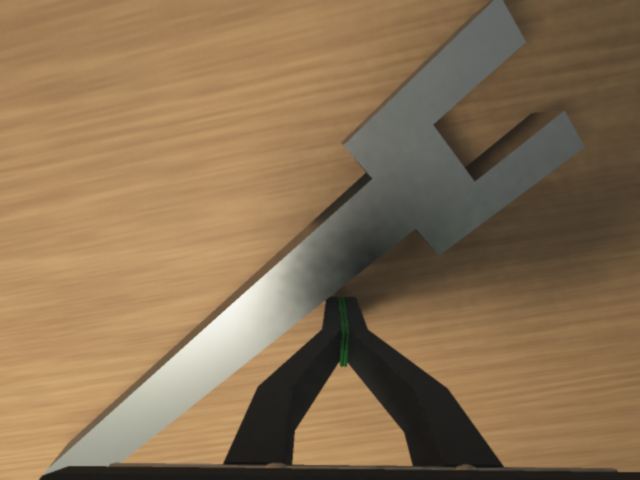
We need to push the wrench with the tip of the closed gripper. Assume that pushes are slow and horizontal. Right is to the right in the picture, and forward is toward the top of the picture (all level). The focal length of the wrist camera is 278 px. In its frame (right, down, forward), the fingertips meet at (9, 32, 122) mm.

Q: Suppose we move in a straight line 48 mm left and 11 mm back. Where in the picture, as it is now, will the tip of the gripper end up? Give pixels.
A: (234, 332)

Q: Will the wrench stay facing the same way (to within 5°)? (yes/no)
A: yes

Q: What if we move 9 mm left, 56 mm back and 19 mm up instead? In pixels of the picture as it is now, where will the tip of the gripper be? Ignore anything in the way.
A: (320, 440)

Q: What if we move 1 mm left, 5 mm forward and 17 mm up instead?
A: (342, 328)

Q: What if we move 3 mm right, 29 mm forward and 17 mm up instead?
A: (355, 272)

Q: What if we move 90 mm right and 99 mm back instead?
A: (493, 456)
